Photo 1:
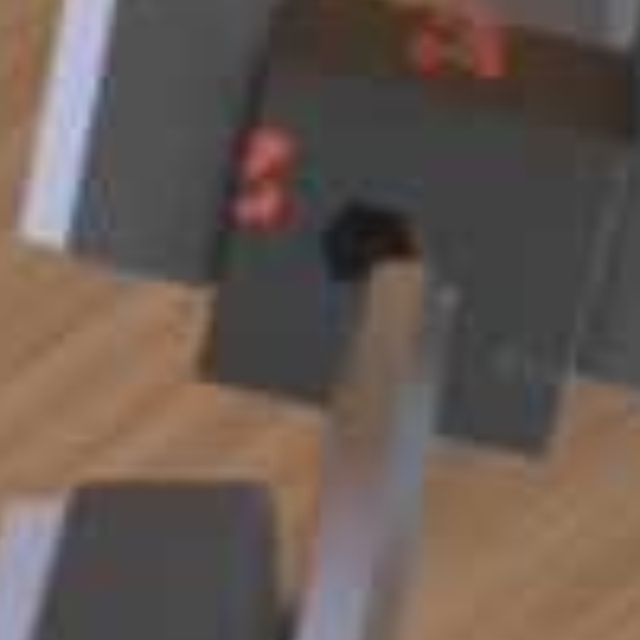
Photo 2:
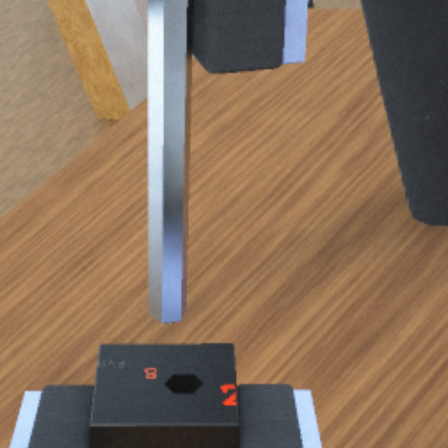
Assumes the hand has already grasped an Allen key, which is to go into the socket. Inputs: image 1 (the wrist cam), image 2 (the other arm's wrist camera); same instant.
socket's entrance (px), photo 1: [366, 246]
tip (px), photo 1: [403, 300]
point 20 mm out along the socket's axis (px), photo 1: [346, 373]
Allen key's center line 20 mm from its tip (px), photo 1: [378, 429]
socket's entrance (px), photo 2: [183, 383]
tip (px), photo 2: [167, 314]
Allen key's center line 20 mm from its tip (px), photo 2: [168, 205]
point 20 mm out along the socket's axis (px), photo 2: [182, 285]
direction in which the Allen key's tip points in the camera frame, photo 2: [0.00, 0.79, 0.61]
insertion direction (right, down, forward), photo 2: [0.02, 0.81, 0.58]
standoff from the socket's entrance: 17.2 mm
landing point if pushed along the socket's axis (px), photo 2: [169, 399]
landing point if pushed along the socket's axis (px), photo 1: [416, 194]
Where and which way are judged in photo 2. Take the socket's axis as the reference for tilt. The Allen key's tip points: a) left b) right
a
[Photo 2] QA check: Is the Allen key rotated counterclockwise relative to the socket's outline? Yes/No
Yes
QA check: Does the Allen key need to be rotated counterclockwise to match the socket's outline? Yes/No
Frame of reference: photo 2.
No
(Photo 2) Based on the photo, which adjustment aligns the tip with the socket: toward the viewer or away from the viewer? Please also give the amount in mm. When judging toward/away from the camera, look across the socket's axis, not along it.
4.5 mm away
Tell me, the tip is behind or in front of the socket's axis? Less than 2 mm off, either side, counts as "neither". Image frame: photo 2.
in front
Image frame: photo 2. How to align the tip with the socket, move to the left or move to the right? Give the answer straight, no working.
right
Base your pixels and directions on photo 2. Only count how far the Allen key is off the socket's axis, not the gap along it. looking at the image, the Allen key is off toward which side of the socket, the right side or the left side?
the left side
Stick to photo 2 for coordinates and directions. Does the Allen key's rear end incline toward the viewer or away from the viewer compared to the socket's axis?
toward
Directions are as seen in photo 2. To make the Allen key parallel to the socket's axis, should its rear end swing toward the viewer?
no
